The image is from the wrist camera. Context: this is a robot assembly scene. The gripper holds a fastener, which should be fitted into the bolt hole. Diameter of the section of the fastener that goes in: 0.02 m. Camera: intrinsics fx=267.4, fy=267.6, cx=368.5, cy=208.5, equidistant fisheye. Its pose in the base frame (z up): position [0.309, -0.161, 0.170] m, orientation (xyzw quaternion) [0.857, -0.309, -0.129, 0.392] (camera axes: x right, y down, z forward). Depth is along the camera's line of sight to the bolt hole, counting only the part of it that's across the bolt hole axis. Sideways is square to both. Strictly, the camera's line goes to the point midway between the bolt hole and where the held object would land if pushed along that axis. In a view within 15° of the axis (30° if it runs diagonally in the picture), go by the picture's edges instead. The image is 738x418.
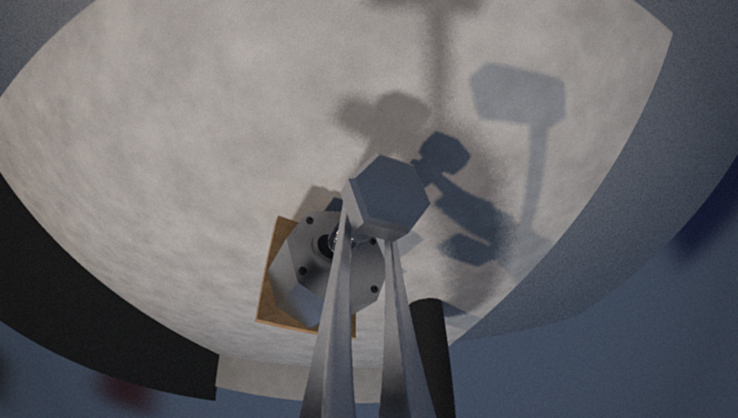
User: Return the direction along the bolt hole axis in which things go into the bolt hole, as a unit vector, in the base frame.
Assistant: [-0.94, -0.33, 0.00]
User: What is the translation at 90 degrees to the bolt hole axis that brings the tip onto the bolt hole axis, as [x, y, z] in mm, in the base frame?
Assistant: [-1.2, 3.4, -0.7]
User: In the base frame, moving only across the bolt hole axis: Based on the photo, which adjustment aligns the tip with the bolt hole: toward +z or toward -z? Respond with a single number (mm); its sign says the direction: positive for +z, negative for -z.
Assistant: -0.7
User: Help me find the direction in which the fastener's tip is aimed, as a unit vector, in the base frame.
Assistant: [-0.79, -0.50, -0.35]
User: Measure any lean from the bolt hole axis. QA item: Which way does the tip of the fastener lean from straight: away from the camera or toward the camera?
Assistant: The tip leans 24.3° away from the camera.
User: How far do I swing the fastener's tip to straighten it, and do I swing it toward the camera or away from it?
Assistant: 24.3°, toward the camera
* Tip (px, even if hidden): (340, 242)
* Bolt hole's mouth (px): (330, 246)
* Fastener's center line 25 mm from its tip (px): (348, 233)
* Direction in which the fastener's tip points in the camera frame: [-0.31, 0.32, 0.90]
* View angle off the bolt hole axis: 39.2 degrees
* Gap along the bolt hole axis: 10.1 mm
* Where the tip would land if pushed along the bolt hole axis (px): (334, 248)
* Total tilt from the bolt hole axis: 24.3 degrees
